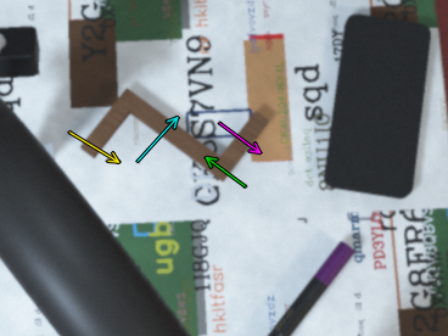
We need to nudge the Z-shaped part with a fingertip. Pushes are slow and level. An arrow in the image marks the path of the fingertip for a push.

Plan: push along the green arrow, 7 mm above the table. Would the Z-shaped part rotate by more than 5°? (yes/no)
no
